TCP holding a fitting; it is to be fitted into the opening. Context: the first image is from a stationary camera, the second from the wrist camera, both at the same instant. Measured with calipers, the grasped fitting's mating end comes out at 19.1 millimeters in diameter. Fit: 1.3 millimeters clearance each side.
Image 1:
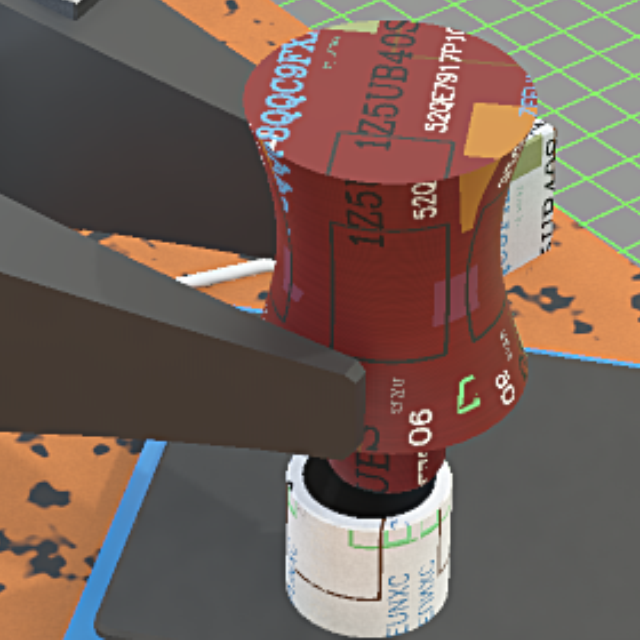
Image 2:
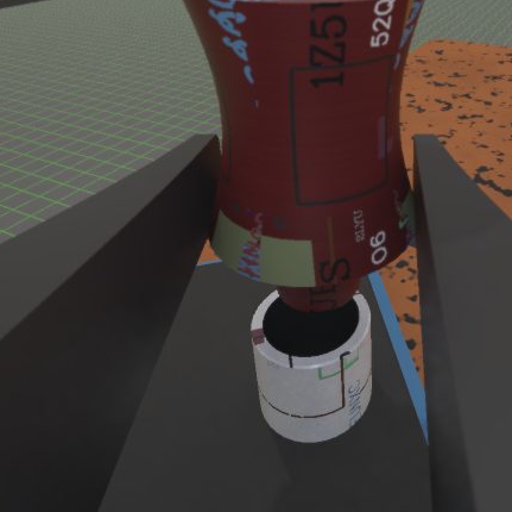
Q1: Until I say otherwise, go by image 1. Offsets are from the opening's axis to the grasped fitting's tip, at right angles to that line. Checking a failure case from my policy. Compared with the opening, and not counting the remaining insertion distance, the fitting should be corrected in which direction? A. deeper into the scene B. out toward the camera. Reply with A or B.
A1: A

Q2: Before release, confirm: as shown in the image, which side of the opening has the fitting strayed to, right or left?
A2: Right
